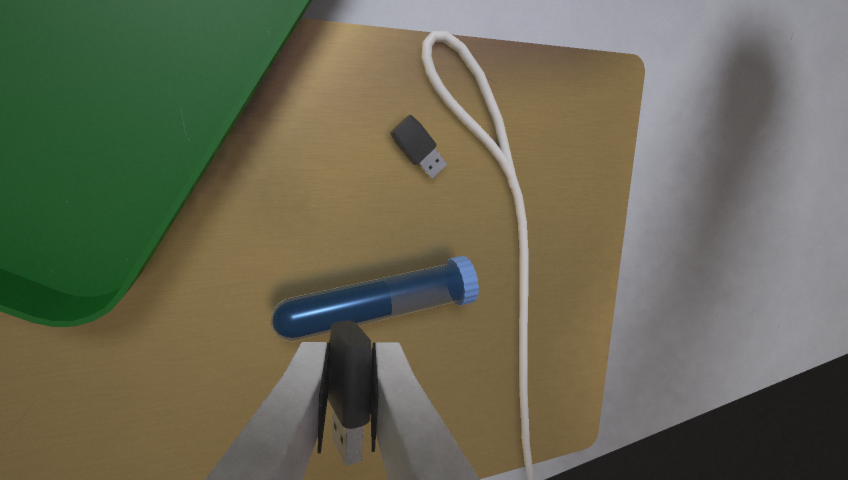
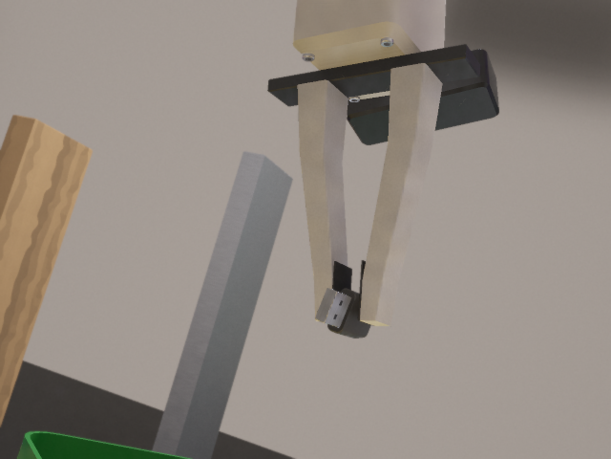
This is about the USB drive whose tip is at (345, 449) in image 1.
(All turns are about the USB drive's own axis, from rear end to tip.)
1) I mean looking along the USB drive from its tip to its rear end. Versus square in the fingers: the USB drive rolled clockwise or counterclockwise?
clockwise
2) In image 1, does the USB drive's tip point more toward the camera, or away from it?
away
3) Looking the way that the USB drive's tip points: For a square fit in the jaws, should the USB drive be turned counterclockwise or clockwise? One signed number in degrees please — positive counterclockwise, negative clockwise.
-21
